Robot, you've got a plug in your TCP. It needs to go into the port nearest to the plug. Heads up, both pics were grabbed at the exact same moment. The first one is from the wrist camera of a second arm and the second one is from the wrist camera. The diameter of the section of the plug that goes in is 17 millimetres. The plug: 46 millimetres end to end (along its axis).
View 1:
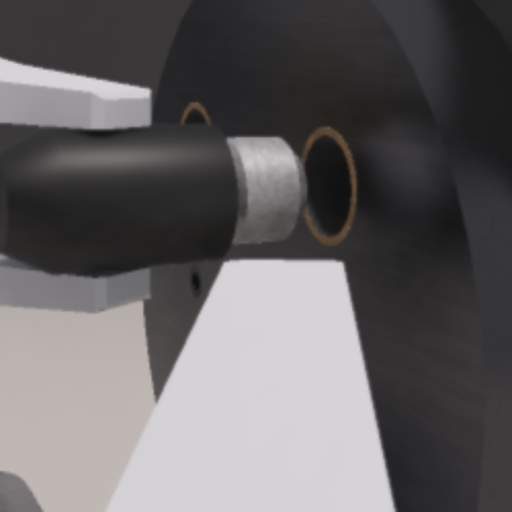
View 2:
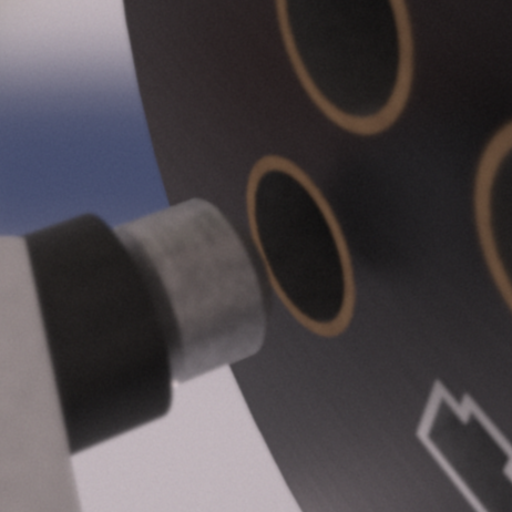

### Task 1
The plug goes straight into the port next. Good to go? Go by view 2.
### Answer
Yes. It's lined up and straight, so slide it straight in.
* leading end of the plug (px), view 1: (290, 188)
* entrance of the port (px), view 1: (326, 186)
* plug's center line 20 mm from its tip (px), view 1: (173, 194)
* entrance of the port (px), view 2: (297, 246)
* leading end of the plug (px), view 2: (242, 268)
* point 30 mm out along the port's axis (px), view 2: (36, 346)
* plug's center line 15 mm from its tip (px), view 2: (112, 318)
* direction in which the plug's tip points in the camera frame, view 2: [0.90, -0.31, 0.30]
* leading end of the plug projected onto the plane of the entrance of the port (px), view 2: (297, 247)
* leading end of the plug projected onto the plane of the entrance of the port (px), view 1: (326, 186)
